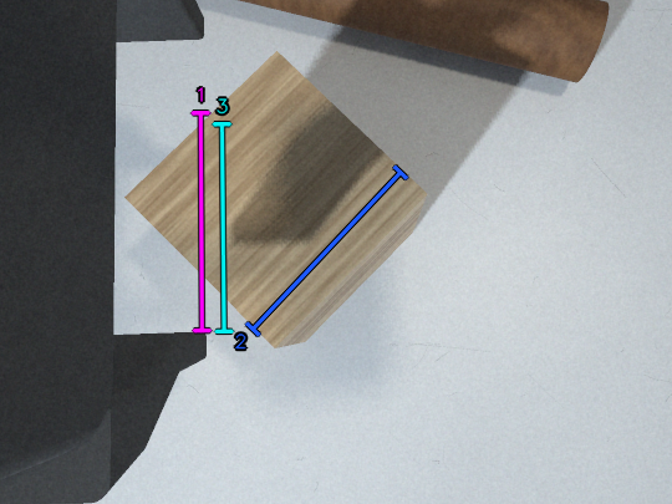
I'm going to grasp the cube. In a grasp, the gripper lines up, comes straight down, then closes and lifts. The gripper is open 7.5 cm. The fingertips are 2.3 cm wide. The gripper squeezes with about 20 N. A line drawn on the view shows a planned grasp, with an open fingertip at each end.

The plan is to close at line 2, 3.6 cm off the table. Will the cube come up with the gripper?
Yes
